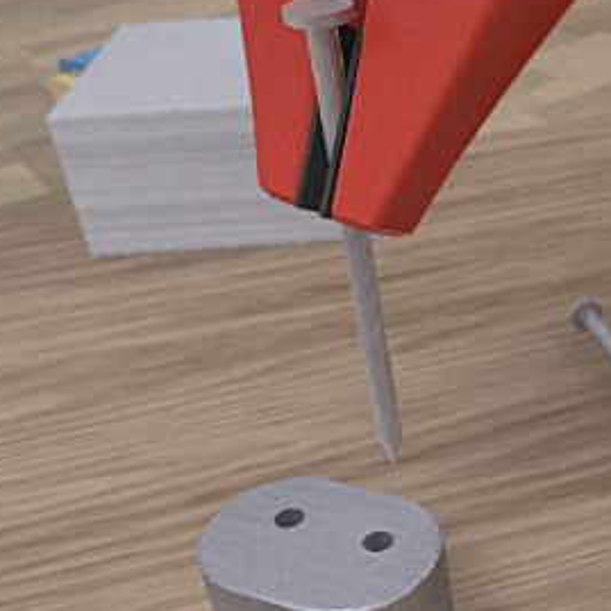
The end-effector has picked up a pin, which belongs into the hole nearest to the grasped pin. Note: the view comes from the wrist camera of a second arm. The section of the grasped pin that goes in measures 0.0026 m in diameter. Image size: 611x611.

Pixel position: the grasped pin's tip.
(394, 462)
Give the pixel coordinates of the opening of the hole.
(378, 541)
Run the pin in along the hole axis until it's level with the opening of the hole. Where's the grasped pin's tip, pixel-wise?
(409, 546)
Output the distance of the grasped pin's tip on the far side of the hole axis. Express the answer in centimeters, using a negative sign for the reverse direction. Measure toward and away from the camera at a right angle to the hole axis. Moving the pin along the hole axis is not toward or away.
-0.18
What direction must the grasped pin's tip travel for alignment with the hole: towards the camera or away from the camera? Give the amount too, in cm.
Away, 0.18 cm
